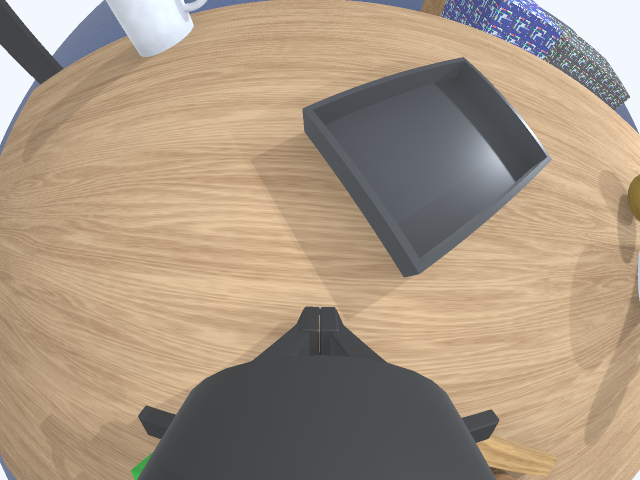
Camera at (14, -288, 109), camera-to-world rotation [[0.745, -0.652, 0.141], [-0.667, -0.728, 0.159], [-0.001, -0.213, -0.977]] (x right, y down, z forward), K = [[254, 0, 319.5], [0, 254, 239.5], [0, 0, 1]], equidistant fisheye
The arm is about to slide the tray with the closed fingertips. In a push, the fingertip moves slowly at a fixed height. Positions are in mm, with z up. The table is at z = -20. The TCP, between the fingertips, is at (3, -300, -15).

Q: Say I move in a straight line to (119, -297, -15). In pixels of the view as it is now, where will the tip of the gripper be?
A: (460, 182)

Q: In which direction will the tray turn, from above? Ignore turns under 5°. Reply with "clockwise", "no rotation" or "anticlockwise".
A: anticlockwise

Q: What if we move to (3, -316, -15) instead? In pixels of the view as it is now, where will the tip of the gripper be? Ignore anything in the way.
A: (342, 351)

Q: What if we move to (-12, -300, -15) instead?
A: (296, 347)
